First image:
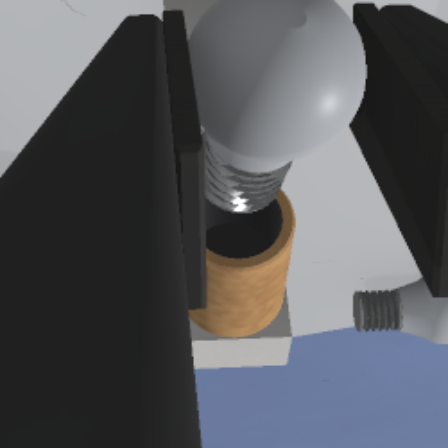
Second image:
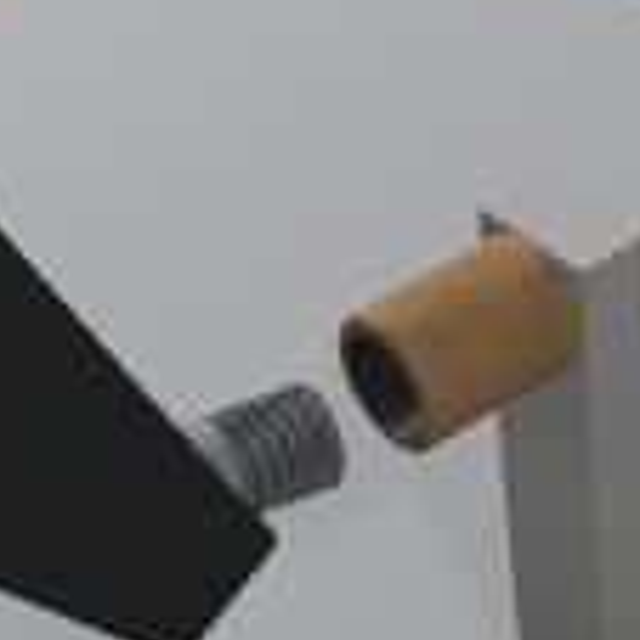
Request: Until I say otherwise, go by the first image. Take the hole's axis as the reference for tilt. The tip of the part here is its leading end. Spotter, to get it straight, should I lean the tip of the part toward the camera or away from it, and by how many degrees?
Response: Toward the camera, 5°

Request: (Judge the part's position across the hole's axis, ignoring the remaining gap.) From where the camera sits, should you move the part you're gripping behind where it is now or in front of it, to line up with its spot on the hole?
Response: In front

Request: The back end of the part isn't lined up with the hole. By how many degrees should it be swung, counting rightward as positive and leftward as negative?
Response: -7°

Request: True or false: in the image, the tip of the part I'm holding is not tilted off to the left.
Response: False

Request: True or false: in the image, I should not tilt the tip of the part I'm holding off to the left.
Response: True
